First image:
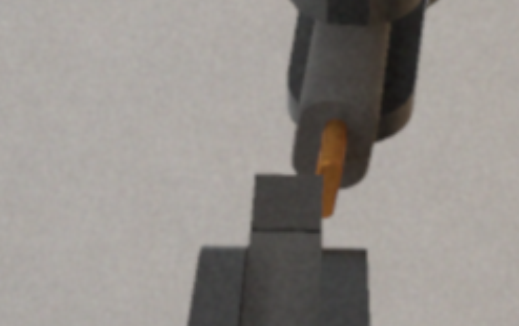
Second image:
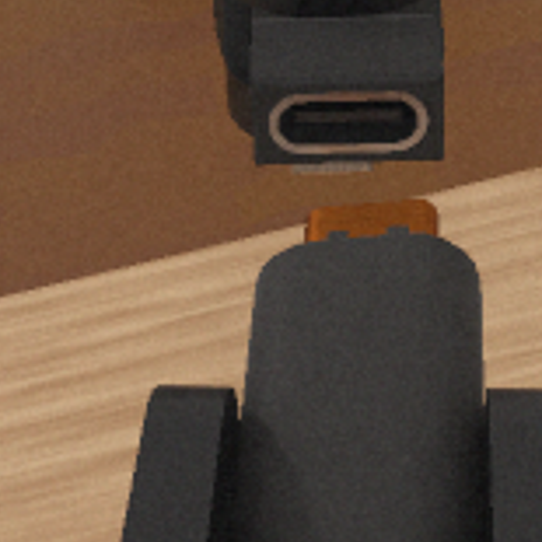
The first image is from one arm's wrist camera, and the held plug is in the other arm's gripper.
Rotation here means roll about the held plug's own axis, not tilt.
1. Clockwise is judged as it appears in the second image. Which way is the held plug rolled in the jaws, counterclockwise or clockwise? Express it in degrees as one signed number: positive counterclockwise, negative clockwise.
+6.9
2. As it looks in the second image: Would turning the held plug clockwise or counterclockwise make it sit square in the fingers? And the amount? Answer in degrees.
6.9° clockwise
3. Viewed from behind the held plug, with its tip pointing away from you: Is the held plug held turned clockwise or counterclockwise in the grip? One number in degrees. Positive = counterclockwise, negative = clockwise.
+6.9
